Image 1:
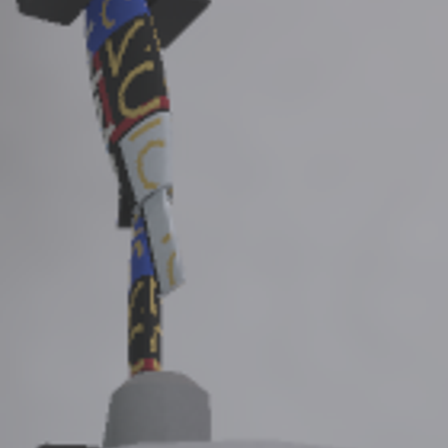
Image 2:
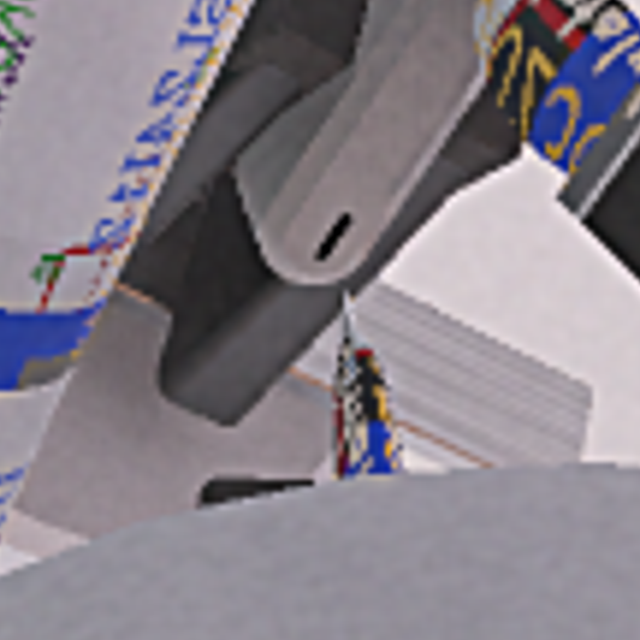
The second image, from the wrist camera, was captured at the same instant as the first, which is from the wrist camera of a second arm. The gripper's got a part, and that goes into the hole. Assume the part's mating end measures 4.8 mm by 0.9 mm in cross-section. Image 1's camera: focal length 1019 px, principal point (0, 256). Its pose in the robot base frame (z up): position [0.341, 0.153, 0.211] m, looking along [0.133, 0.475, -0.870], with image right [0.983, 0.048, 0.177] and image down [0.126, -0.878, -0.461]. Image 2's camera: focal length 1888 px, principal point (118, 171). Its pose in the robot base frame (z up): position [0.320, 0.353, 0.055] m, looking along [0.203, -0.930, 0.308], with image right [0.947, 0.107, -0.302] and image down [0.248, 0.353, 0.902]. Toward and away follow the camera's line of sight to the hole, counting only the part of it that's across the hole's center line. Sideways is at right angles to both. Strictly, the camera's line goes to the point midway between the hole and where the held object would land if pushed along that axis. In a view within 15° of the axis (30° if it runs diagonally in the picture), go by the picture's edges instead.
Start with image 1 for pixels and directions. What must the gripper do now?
Tilt the part's tail end 10° to the right, pivoting on its tip. Twist it 30° clockwise, as seen from its tail end. Shift the part 0.9 mm to the left and 2.7 mm further from the camera. Then guide it straight in.
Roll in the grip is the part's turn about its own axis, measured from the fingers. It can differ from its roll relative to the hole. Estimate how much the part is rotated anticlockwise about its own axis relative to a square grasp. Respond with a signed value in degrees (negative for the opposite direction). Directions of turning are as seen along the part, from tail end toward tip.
0
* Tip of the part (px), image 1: (172, 288)
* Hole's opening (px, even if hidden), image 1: (166, 384)
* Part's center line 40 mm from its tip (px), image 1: (112, 14)
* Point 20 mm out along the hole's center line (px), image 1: (163, 226)
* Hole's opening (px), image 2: (333, 237)
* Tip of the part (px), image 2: (345, 316)
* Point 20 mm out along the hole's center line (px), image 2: (381, 340)
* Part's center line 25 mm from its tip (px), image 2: (364, 442)
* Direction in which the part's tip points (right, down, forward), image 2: [0.06, -0.30, 0.95]
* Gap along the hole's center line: 10.5 mm
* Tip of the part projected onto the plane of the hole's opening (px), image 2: (322, 264)
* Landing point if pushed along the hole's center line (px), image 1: (174, 376)
